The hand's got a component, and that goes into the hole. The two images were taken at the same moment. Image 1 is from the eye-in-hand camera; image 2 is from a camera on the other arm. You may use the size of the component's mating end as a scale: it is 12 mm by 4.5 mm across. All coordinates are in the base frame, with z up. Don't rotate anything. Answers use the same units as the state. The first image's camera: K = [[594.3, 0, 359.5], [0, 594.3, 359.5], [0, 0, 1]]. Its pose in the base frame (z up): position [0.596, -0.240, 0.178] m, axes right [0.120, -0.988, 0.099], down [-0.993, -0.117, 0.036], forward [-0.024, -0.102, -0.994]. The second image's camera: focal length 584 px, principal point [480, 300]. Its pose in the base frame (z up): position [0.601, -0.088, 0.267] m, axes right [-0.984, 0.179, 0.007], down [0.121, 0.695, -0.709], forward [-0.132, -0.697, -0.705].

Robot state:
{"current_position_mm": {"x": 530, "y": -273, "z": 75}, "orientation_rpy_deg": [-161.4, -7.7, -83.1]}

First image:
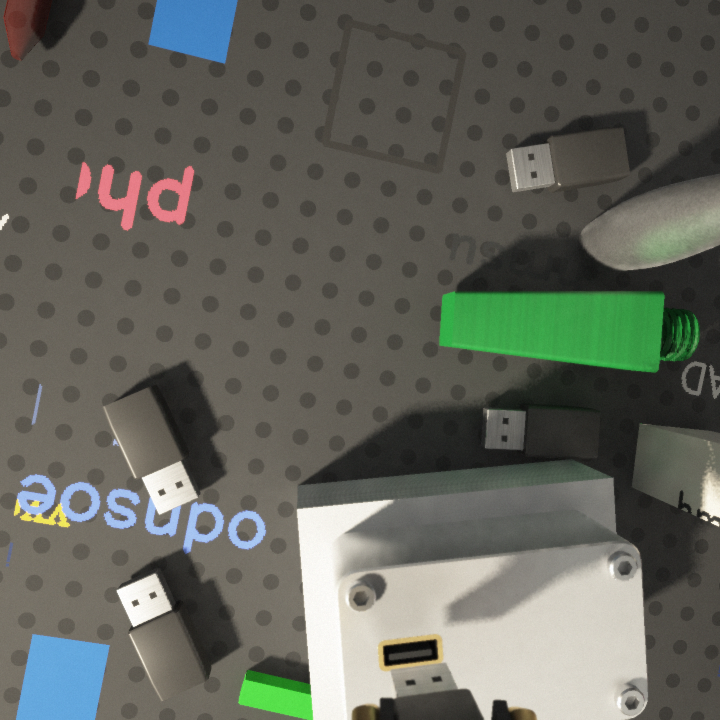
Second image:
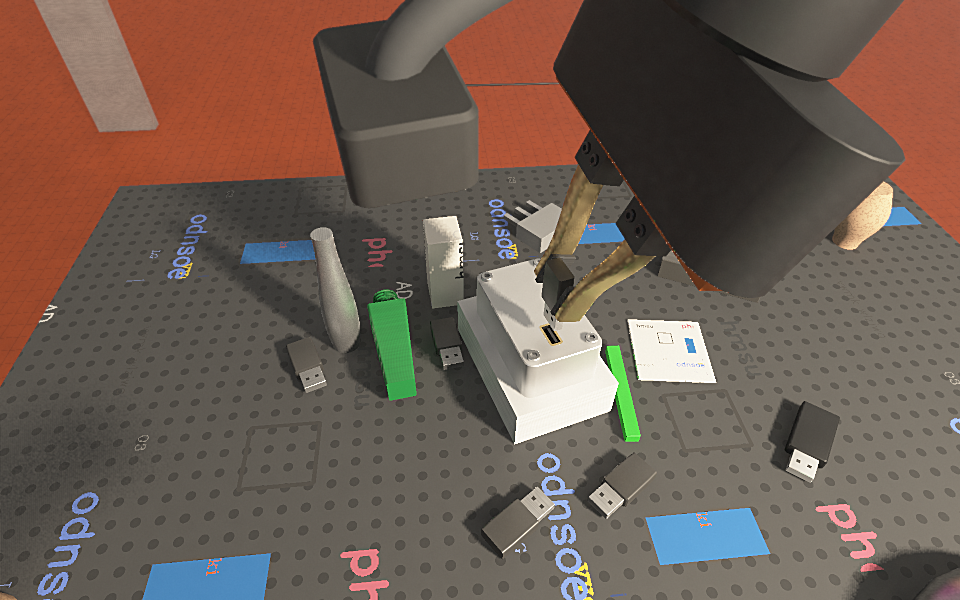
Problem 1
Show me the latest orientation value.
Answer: [-161.4, -7.7, -83.1]

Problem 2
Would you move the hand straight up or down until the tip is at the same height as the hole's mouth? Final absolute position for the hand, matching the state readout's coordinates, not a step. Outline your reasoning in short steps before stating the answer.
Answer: Now at {"x": 530, "y": -273, "z": 75}
Move by {"x": 0, "y": 0, "z": -9}
x: 530 + 0 = 530
y: -273 + 0 = -273
z: 75 - 9 = 66
=> {"x": 530, "y": -273, "z": 66}
